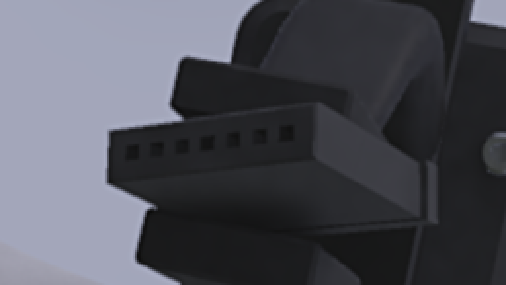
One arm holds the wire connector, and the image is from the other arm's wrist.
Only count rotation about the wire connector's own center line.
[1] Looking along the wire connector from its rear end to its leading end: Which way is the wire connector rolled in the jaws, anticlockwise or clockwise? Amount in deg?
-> 14 degrees clockwise
